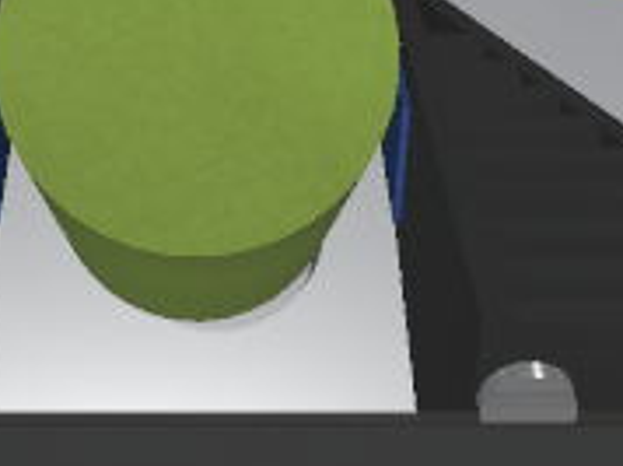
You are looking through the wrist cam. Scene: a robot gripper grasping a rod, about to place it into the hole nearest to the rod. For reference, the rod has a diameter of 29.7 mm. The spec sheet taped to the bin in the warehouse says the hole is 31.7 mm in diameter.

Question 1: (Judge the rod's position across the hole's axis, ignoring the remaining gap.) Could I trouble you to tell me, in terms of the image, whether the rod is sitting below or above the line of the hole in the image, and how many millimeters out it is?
Below, 5 mm
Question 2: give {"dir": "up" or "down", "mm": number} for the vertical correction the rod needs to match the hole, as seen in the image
{"dir": "up", "mm": 5}
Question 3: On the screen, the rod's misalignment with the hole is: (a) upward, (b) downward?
(b) downward
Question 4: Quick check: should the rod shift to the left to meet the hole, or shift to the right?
It should shift to the right.
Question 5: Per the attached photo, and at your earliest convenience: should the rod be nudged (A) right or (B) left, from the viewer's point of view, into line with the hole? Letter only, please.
A
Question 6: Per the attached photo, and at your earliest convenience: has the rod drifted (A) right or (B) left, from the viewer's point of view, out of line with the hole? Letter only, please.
B
